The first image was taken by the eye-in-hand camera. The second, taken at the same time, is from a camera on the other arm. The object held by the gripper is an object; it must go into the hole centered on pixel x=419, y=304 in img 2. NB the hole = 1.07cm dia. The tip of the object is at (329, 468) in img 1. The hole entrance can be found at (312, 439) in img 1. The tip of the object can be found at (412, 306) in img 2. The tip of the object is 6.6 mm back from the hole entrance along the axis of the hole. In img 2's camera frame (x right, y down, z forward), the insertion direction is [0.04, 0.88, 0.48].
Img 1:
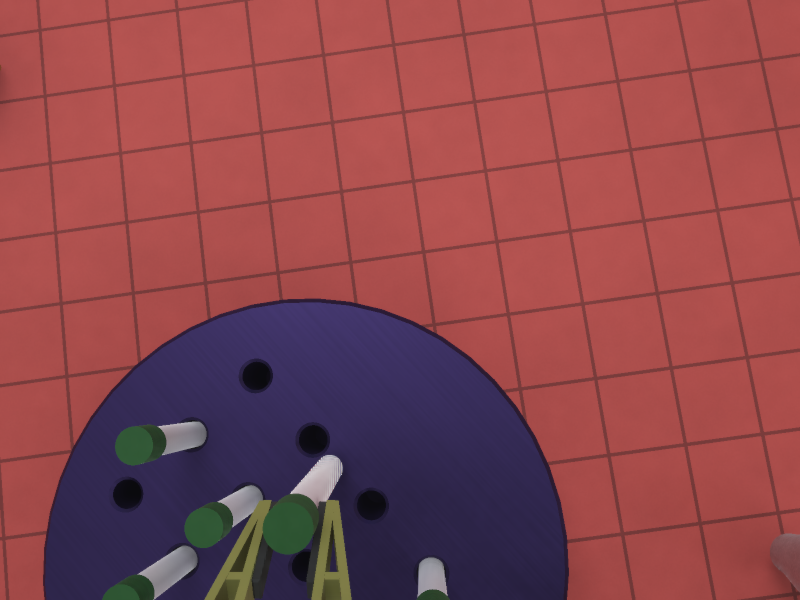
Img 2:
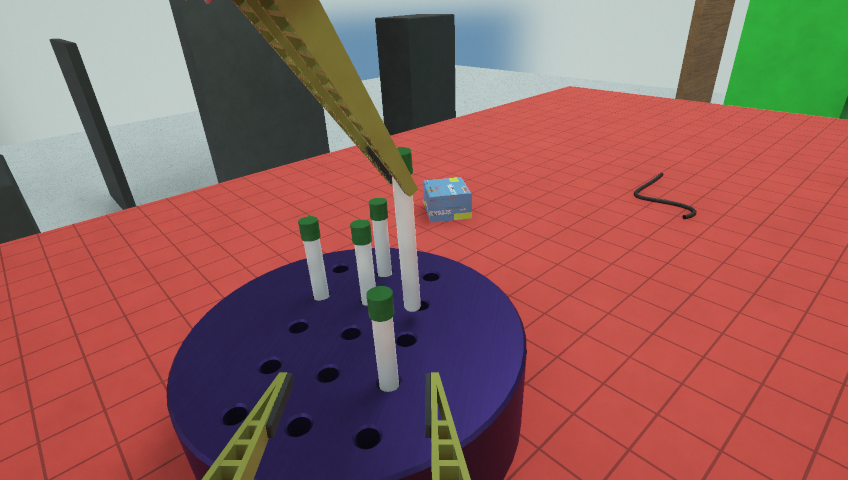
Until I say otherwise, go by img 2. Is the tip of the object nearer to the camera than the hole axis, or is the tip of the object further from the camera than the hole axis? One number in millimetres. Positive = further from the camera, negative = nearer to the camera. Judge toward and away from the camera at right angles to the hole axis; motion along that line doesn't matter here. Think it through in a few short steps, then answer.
Leading end at (412, 306), hole at (419, 304)
Gap along the axis ≈ 6.6 mm
Pushed straight in, it lands at (413, 316)
Its miss has a component of 11.3 px nearer to the camera
Scale that way ≈ 1.02 px/mm
Offset = 11.3 / 1.02 = 11.1 mm
=> -11.1

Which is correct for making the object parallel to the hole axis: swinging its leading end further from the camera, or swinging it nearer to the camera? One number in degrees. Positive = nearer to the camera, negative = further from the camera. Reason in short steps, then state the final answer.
If it were straight, the object would be seen about 54° from end-on
It's seen about 51° from end-on
Its back end leans 54 - 51 = 3° nearer to the camera, so its leading end points further from the camera
=> 3

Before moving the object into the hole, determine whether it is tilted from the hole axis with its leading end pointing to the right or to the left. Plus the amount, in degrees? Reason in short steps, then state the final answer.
Leading end at (412, 306)
50 mm back along its center line: (406, 231)
If it were straight, that would be at (407, 229)
The difference has a component of 1.1 px to the left
At about 1.91 px/mm, that's 1.1 / 1.91 = 0.6 mm
Its back end leans asin(0.6 / 50) = 1° that way, so its leading end points to the right
=> right, 1°

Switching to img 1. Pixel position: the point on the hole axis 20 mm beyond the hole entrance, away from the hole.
(303, 444)

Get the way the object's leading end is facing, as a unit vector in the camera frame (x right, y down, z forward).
[0.00, 0.09, 1.00]

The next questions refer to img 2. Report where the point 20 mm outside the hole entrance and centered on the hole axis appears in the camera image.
(418, 276)

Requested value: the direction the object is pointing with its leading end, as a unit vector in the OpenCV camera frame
[0.05, 0.86, 0.51]

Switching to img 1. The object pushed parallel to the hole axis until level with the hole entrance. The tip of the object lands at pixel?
(332, 466)

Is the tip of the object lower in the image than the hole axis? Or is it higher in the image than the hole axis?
lower

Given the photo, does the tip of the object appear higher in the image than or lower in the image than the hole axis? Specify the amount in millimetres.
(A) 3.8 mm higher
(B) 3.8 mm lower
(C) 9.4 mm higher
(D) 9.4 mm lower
D

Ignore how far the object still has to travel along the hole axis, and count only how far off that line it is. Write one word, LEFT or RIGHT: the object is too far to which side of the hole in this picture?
RIGHT
